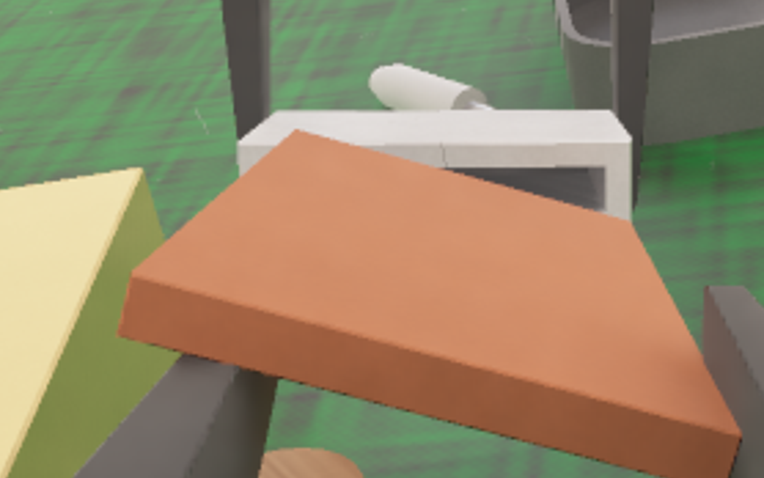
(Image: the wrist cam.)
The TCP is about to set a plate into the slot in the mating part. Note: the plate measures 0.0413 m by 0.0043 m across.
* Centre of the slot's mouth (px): (436, 191)
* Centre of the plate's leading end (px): (459, 192)
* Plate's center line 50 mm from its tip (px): (450, 264)
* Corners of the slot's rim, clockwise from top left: (265, 169), (605, 166), (605, 212), (267, 216)
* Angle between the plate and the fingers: 10 deg
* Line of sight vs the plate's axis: 8 deg
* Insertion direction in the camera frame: [-0.05, -0.22, 0.97]
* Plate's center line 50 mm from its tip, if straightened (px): (451, 269)
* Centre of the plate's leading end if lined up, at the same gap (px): (434, 204)
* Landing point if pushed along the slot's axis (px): (461, 179)
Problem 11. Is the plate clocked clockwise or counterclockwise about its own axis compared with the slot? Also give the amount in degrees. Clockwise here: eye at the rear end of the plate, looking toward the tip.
Clockwise, 16 deg
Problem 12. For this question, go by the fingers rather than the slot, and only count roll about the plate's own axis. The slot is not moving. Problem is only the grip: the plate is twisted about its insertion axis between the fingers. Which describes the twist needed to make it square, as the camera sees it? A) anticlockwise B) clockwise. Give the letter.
A
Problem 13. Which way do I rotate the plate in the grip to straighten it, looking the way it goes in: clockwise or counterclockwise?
counterclockwise
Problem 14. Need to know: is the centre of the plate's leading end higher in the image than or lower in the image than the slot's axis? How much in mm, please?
Higher, 1.4 mm
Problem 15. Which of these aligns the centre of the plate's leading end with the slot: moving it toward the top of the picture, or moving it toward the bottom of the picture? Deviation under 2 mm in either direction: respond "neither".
neither
